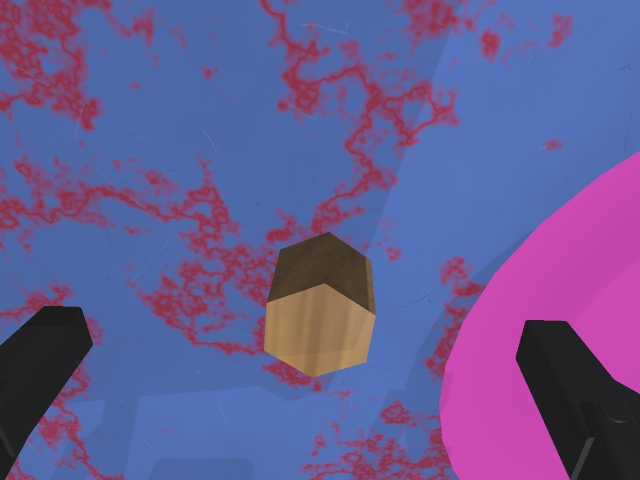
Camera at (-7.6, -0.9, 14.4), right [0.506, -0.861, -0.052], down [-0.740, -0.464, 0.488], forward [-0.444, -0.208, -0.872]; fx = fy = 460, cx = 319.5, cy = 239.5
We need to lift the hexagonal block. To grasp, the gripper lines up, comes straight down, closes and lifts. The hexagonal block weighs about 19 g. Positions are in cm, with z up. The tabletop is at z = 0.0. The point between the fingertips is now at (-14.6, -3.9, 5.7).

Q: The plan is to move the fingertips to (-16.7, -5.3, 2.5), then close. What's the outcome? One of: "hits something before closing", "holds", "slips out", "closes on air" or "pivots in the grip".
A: holds

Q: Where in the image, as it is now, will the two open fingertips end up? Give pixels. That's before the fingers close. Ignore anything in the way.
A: (155, 324) and (477, 333)

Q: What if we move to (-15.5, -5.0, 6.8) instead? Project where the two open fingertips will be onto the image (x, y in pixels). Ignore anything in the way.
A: (97, 401) and (545, 419)

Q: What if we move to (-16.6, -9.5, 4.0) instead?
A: (262, 406) and (597, 419)
